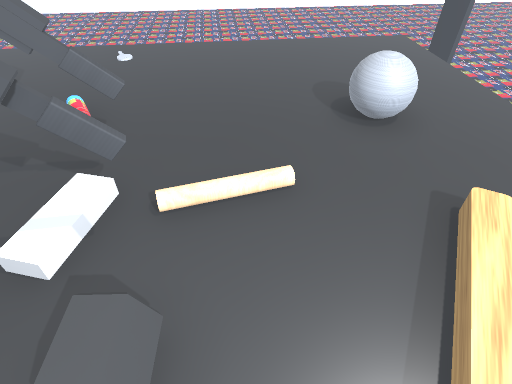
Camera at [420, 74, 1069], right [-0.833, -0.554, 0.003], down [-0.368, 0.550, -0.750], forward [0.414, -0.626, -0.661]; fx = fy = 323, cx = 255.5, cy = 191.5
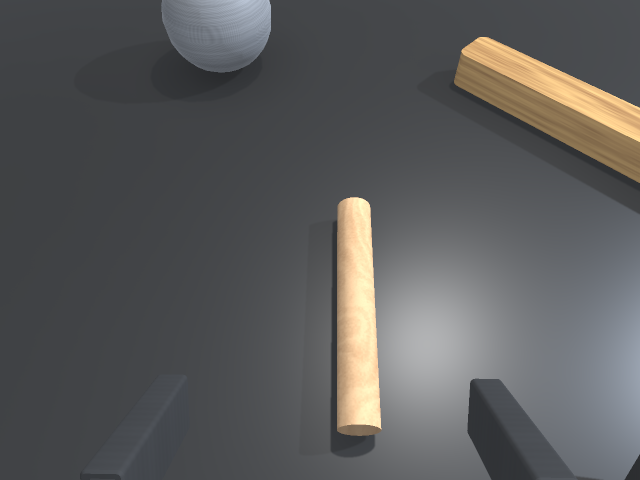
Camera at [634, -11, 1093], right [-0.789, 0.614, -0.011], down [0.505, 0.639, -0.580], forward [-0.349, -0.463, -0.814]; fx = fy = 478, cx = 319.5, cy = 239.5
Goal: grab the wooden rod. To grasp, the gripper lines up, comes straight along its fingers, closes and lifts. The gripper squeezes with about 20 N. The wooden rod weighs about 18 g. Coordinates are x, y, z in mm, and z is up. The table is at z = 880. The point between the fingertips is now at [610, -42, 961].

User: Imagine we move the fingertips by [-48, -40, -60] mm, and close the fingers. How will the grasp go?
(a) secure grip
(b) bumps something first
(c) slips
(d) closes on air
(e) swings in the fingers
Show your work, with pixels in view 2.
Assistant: Open fingertips: [271, 305] and [441, 307]
Their height above the table: 21 mm
Way in: clear.
The fingers overlap it by 2 mm from their tips.
They meet a corner or a slope.
That's too steep for friction to hold.
Answer: c
